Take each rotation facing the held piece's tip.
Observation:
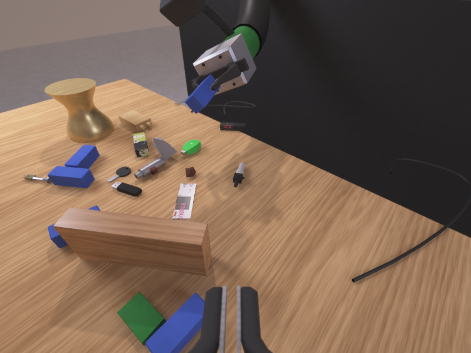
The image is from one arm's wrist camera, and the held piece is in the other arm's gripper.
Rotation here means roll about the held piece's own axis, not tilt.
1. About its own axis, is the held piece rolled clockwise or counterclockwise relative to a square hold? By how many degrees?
Counterclockwise, 15°
